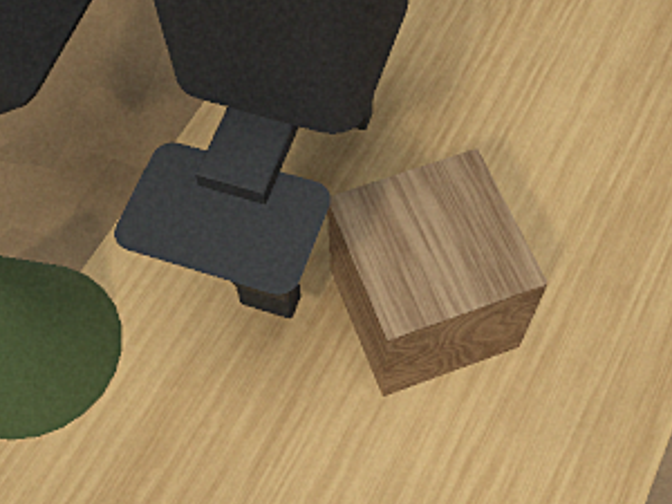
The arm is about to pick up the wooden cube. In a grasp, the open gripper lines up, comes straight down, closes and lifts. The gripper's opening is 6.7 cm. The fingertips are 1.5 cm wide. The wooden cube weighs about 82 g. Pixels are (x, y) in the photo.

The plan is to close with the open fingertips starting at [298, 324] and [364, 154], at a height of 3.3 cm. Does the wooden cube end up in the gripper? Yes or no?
No
